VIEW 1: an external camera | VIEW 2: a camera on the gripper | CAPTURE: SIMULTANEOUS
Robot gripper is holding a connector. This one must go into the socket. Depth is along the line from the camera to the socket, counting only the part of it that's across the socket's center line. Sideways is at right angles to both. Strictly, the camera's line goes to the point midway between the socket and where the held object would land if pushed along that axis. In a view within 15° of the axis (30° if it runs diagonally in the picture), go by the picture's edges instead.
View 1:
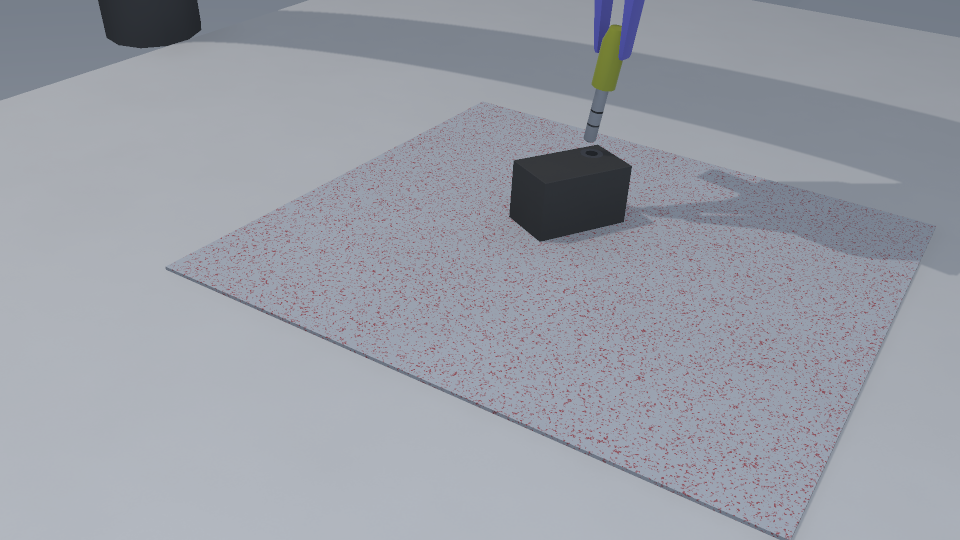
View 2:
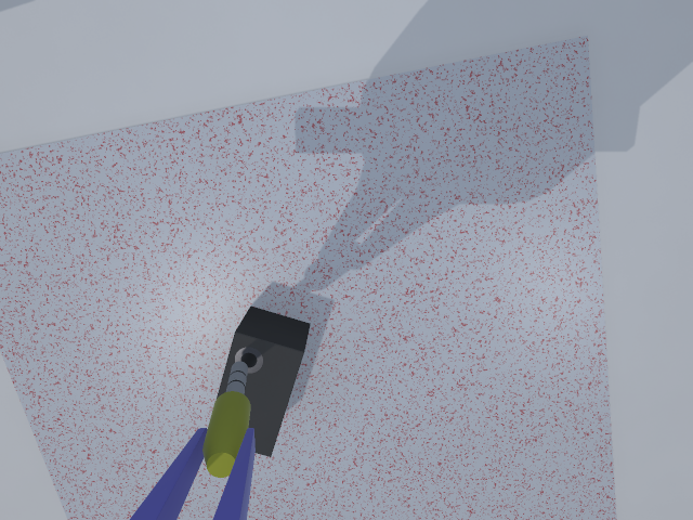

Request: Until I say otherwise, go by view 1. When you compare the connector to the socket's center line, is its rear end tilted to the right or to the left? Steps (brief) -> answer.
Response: Tip at [589, 140]
50 mm back along its center line: [613, 47]
If it were straight, that would be at [600, 43]
The difference has a component of 12.9 px to the right
At about 2.12 px/mm, that's 12.9 / 2.12 = 6.1 mm
Its rear end leans asin(6.1 / 50) = 7° that way, so its tip points to the left
Answer: right
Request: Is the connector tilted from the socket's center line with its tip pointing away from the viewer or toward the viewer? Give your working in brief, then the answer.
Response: Tip at [589, 140]
50 mm back along its center line: [613, 47]
If it were straight, that would be at [600, 43]
The difference has a component of 2.0 px toward the viewer
At about 0.62 px/mm, that's 2.0 / 0.62 = 3.2 mm
Its rear end leans asin(3.2 / 50) = 4° that way, so its tip points away from the viewer
Answer: away
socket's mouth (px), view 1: [591, 153]
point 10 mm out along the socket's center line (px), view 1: [593, 134]
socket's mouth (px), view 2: [248, 360]
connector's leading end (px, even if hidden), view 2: [239, 367]
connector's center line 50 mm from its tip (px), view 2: [225, 443]
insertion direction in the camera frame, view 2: [0.00, -0.25, 0.97]
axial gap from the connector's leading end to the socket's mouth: 6.3 mm
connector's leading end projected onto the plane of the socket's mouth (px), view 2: [243, 360]
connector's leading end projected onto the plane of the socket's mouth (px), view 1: [587, 152]
